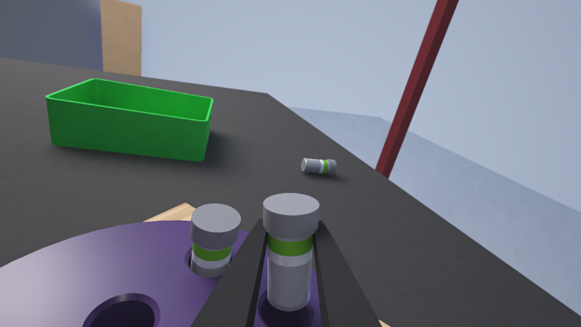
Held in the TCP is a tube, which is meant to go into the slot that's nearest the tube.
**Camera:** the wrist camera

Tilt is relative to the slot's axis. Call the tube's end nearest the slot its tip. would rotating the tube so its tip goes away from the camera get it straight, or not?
yes

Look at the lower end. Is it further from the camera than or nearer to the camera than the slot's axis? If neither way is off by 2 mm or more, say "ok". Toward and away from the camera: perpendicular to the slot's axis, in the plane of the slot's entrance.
further

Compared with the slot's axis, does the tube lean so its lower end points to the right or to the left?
right

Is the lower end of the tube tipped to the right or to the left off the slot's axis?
right

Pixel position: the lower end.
(288, 296)

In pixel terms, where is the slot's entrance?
(286, 308)

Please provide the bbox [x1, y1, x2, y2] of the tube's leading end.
[269, 284, 307, 311]

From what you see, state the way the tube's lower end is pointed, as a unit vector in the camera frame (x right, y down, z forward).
[-0.03, 0.97, 0.26]

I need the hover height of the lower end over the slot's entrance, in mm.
4.7

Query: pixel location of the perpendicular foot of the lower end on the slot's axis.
(288, 301)

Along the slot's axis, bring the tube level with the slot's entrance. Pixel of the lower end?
(286, 304)
